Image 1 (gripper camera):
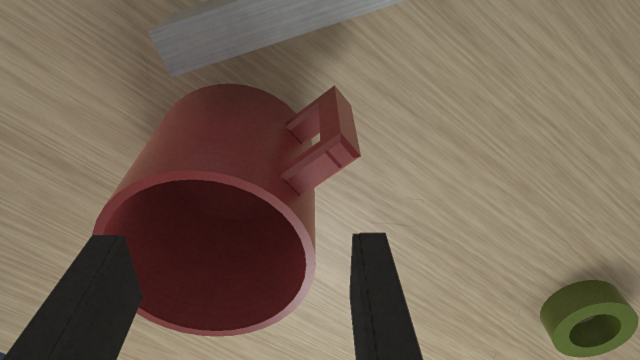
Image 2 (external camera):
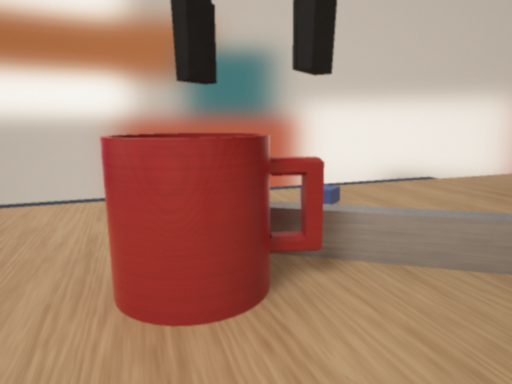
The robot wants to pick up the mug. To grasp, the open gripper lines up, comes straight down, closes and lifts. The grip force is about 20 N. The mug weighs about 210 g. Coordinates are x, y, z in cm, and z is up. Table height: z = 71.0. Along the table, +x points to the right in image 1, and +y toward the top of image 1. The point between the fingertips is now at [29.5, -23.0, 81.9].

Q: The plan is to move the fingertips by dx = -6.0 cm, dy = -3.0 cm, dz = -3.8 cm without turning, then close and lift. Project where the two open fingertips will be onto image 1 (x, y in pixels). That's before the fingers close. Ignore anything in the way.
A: [30, 258] and [189, 257]

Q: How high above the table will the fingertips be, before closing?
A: 7.1 cm

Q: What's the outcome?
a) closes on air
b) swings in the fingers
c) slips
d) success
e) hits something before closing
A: d
